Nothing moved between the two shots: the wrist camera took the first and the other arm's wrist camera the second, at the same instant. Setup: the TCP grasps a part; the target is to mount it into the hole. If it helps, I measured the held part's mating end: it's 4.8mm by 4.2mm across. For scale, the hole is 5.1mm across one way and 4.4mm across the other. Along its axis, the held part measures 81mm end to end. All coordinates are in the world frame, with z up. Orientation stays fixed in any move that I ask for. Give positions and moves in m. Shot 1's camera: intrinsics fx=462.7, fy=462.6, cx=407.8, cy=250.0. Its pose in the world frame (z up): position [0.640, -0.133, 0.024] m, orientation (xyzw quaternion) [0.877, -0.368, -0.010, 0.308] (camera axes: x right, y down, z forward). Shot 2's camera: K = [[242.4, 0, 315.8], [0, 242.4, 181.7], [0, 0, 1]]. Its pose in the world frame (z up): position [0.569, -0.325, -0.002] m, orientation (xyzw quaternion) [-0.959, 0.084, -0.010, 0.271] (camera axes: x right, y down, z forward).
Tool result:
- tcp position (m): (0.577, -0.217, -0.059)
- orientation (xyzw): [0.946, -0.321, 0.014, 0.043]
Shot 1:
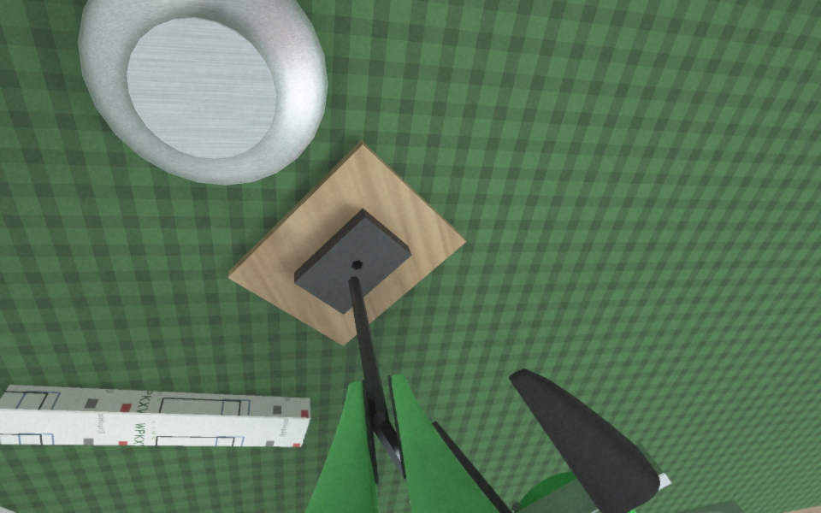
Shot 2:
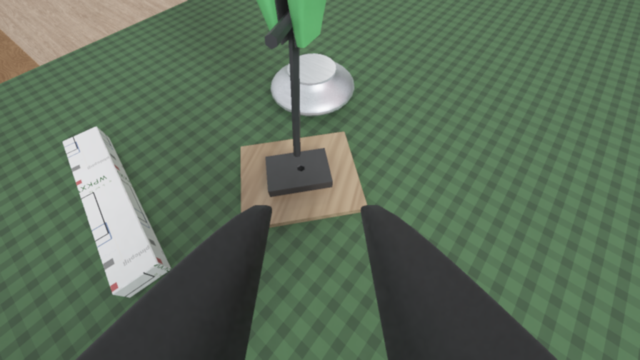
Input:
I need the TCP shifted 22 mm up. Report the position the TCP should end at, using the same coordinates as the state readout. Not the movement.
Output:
(0.577, -0.217, -0.037)
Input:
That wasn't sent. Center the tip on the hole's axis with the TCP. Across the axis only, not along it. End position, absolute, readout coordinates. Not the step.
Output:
(0.578, -0.219, -0.059)
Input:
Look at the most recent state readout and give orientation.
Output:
[0.946, -0.321, 0.014, 0.043]
